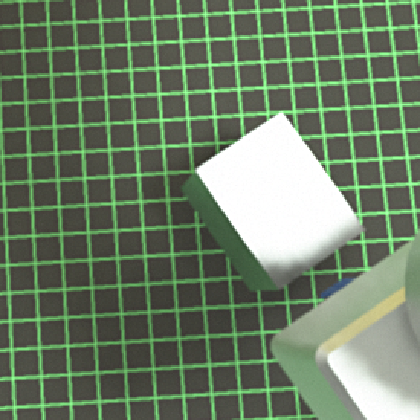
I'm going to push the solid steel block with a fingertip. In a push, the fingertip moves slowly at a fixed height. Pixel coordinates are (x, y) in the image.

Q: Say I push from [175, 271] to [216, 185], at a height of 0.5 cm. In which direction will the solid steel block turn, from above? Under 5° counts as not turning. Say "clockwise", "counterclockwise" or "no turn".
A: clockwise
